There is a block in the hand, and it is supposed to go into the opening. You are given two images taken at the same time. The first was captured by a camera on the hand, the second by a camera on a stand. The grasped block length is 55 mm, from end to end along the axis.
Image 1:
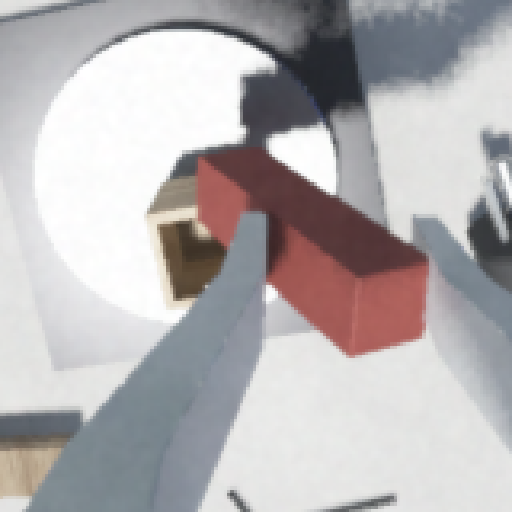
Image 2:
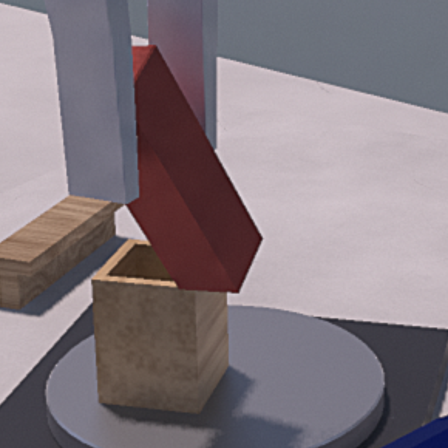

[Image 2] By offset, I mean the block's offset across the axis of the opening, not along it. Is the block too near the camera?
Yes
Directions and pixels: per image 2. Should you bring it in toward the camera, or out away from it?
Out away from it
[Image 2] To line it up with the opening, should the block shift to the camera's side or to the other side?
the other side
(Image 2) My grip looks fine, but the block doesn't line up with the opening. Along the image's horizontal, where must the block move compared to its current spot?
To the left of it.
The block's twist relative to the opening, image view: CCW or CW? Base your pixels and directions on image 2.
CW
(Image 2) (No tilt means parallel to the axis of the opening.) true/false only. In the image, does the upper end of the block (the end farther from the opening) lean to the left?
true
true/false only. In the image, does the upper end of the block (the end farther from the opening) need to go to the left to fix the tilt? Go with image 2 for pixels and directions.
false
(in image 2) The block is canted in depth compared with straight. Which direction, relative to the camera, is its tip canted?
Away from the camera
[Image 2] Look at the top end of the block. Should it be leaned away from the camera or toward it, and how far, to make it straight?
Away from the camera, 23 degrees
